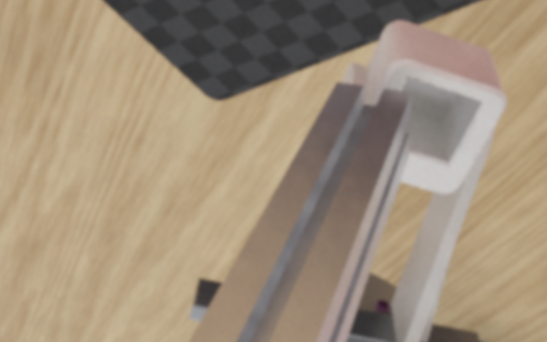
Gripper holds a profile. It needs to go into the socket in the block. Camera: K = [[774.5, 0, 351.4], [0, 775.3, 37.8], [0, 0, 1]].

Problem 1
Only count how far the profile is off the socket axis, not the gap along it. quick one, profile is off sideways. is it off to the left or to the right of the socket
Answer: to the left
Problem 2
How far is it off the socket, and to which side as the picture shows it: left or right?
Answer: 15.0 mm to the left
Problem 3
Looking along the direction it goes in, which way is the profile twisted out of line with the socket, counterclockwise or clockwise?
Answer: It's twisted 21° counterclockwise out of line.
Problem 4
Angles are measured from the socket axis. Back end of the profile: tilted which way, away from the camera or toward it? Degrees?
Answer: Toward the camera, 4°
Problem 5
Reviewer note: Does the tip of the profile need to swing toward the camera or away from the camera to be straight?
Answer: The tip needs to swing 4° toward the camera.
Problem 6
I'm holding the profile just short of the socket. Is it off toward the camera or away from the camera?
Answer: It's off toward the camera.
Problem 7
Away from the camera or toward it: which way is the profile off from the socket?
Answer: toward
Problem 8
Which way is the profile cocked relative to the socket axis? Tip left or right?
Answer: Right
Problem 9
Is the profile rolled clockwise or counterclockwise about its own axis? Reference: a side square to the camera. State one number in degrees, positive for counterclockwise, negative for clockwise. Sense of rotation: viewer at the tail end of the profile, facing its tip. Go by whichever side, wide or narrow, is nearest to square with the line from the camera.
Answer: +19
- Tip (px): (373, 119)
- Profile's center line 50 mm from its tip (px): (318, 242)
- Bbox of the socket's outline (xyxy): [377, 78, 483, 164]
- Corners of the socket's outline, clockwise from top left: (408, 78), (483, 103), (449, 164), (377, 141)
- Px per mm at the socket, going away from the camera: 3.0
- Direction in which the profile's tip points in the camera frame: [0.25, -0.42, 0.87]
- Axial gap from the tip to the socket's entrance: 0.0049 m
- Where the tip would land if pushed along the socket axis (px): (372, 109)
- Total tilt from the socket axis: 15°
